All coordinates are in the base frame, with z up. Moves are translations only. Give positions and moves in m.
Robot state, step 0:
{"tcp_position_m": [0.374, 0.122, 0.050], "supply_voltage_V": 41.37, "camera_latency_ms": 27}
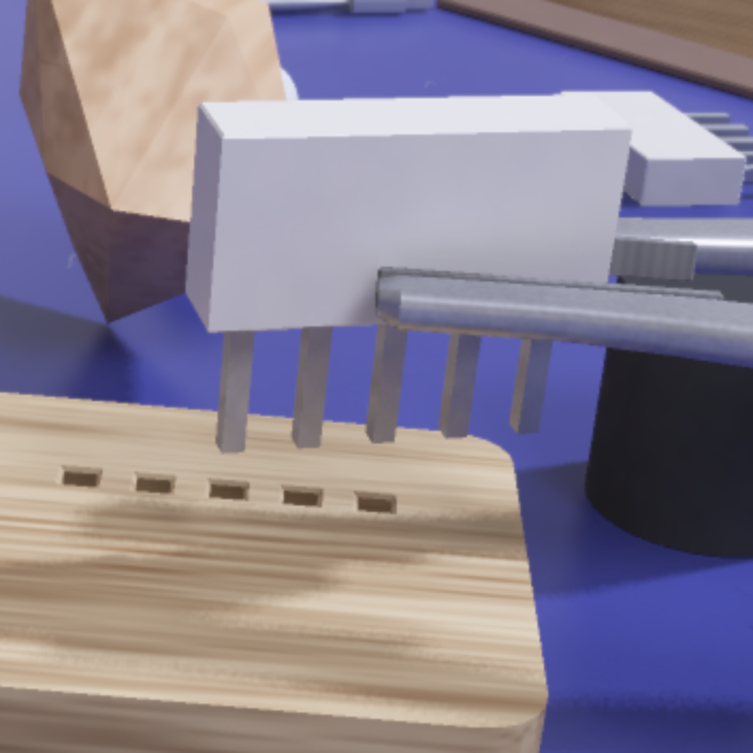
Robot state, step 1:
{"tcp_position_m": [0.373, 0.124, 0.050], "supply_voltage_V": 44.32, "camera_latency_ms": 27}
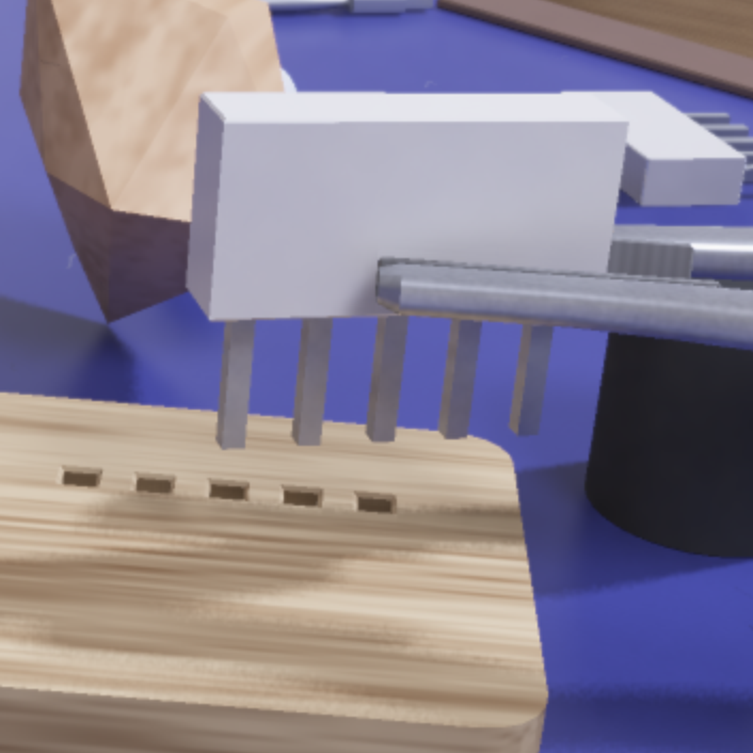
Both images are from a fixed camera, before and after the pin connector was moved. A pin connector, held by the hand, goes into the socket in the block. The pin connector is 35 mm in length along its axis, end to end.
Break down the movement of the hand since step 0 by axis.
[-0.001, 0.002, 0.000]
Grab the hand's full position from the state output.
[0.373, 0.124, 0.050]
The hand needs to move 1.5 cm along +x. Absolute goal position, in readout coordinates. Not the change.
[0.388, 0.124, 0.050]
